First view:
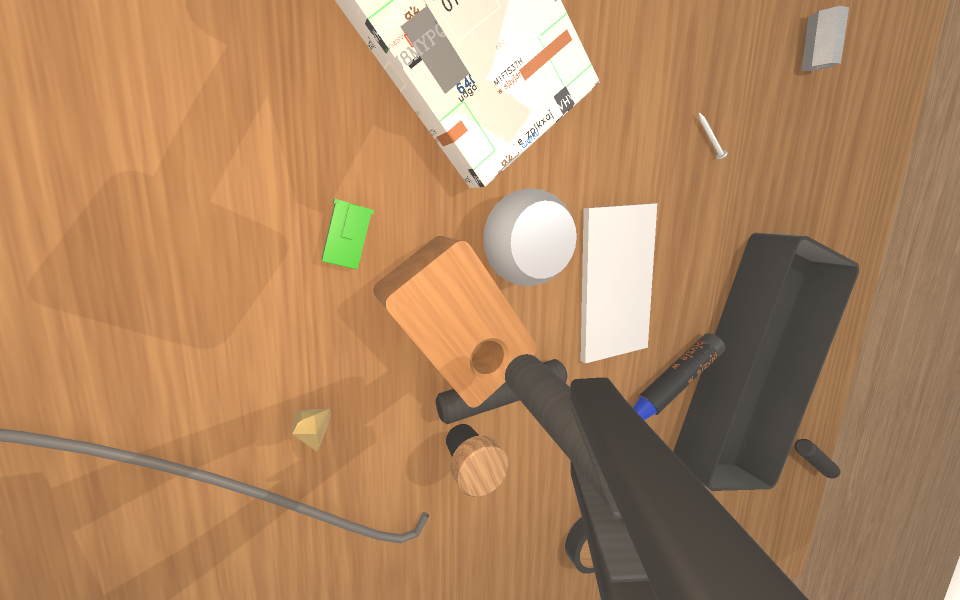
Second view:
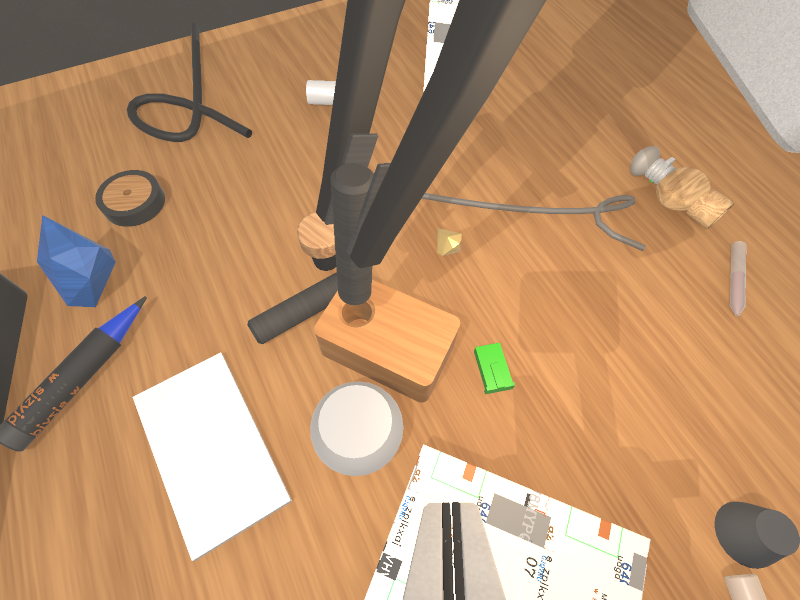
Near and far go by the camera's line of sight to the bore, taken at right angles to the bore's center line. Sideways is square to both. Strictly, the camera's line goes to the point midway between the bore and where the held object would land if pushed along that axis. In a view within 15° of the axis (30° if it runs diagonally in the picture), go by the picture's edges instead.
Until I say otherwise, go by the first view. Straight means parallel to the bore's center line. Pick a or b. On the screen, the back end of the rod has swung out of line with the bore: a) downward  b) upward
a

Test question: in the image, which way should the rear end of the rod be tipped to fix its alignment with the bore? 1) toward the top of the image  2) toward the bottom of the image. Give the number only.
1

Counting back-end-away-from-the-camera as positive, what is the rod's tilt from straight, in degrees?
-2 degrees

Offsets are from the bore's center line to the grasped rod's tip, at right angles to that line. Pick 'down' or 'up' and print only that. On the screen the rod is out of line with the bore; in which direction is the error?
up

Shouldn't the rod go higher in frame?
No

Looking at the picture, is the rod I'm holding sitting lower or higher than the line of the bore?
higher
